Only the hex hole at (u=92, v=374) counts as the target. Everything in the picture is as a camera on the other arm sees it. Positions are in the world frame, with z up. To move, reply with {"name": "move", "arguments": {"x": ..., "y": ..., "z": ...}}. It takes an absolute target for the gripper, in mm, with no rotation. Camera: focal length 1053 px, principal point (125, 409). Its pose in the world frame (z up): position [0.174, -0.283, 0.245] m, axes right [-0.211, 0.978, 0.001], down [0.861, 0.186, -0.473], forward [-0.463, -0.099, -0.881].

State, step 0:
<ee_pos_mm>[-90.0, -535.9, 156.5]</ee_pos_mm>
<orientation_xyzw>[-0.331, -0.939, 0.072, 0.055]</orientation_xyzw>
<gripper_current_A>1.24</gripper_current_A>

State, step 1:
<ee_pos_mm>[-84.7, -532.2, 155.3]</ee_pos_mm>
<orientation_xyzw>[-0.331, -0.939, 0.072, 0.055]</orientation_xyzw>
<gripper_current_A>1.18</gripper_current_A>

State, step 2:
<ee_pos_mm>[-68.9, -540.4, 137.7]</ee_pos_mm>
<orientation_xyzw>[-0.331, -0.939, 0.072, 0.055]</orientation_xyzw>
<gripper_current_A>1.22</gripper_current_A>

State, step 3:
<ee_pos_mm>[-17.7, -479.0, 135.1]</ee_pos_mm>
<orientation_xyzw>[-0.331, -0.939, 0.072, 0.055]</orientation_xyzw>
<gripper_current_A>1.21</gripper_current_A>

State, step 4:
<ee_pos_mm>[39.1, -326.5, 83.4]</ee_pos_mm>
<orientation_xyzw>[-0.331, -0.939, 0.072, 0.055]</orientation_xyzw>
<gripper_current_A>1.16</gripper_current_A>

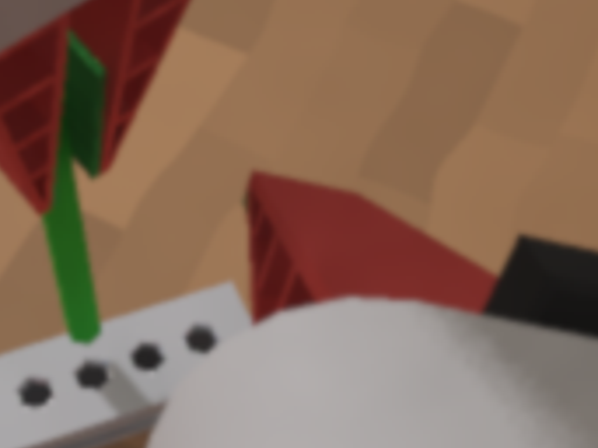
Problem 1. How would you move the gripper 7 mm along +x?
{"name": "move", "arguments": {"x": 46.1, "y": -326.5, "z": 83.4}}

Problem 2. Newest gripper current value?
1.16 A

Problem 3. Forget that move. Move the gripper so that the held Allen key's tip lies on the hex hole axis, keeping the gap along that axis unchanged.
{"name": "move", "arguments": {"x": 44.0, "y": -323.7, "z": 83.4}}

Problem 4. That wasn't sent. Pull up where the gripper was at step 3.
[-17.7, -479.0, 135.1]
